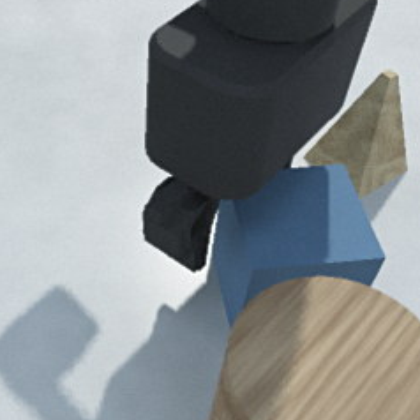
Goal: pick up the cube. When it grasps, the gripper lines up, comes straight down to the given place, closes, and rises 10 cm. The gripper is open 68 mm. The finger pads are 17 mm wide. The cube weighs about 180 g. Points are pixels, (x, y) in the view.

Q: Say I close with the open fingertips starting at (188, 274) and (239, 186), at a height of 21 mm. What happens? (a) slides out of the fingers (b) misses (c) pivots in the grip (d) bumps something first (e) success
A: a
